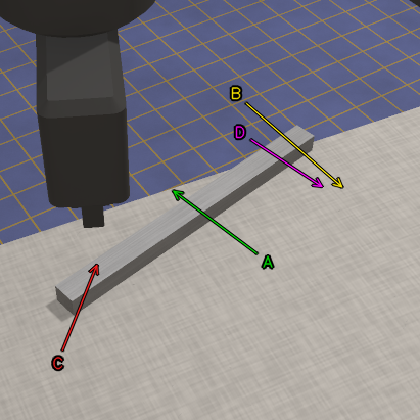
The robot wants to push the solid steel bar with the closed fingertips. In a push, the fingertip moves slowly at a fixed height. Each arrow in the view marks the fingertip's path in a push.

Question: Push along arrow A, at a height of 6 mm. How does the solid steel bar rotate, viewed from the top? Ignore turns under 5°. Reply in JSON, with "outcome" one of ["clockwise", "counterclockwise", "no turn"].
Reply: {"outcome": "counterclockwise"}
